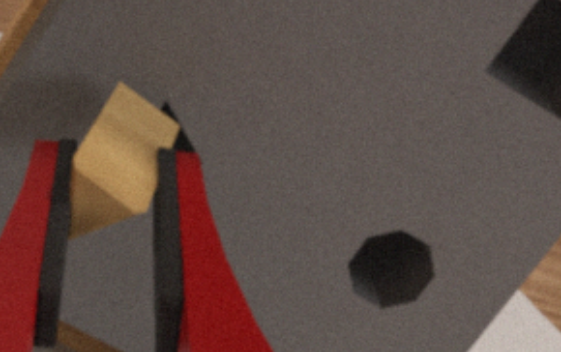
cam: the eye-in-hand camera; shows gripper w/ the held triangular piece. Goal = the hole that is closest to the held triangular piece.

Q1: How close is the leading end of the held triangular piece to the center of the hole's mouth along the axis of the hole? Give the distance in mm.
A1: 2 mm
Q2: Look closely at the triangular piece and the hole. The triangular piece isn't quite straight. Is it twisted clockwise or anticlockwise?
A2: anticlockwise
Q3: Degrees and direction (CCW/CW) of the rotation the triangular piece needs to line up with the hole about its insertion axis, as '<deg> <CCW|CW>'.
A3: 26 CW
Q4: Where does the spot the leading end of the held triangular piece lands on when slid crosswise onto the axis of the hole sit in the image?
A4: (165, 149)
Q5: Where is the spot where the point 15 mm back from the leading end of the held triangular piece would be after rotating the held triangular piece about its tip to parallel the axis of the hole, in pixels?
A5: (137, 172)
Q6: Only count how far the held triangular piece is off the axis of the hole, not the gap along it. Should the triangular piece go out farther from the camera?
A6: Yes
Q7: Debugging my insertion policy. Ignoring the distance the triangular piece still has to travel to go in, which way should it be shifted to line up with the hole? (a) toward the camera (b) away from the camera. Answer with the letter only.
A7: b
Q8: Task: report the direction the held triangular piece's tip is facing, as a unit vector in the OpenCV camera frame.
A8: [0.07, -0.27, 0.96]
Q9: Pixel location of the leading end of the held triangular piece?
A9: (138, 118)
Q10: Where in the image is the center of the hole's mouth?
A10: (165, 142)
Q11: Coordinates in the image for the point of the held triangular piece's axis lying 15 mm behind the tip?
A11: (117, 159)
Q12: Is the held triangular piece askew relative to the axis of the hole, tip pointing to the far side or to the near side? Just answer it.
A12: Far side
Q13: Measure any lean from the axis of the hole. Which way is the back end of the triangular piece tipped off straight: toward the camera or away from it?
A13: The back end is tipped toward the camera.
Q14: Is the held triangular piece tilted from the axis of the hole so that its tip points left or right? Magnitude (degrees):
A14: Right, 8 degrees
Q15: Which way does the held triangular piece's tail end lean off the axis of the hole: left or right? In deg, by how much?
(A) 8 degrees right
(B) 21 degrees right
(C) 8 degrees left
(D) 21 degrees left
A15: C
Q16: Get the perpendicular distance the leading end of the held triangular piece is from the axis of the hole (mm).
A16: 5 mm
